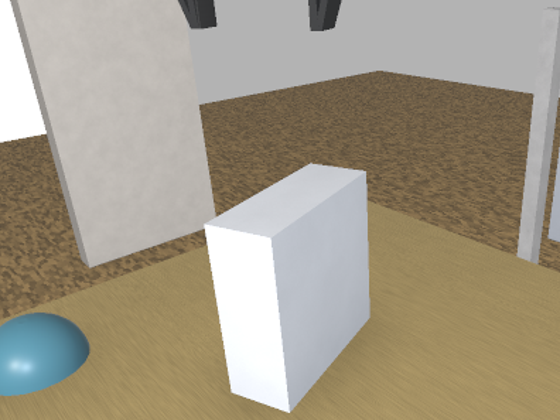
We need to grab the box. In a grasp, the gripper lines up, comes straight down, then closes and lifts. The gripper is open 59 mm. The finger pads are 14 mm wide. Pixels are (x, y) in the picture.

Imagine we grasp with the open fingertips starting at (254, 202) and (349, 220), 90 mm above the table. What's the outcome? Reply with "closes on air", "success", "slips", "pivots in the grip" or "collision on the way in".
success
